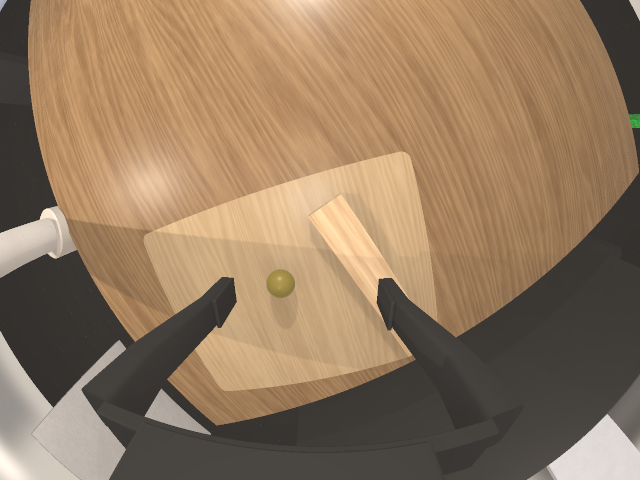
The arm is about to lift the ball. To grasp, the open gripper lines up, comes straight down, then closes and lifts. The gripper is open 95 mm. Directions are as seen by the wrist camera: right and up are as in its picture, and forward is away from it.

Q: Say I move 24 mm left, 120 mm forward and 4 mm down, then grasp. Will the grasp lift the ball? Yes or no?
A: Yes
